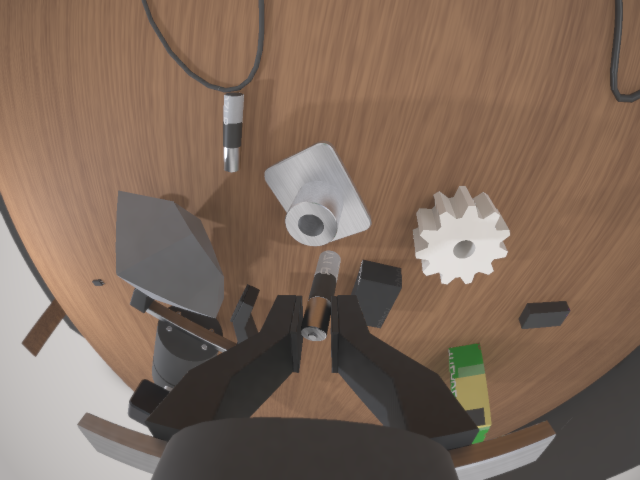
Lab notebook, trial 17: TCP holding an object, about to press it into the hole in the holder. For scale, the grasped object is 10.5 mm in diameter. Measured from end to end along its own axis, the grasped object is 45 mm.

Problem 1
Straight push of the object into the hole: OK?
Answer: Not yet. Move the object 13.7 mm left and 7.8 mm to the near side. Then guide it straight in.
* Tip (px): [330, 258]
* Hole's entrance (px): [310, 225]
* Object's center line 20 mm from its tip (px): [323, 288]
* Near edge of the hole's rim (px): [313, 214]
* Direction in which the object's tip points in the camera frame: [0.16, -0.60, 0.78]
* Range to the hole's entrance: 14.2 cm
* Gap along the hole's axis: 10.3 mm
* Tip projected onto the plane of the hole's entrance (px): [333, 245]
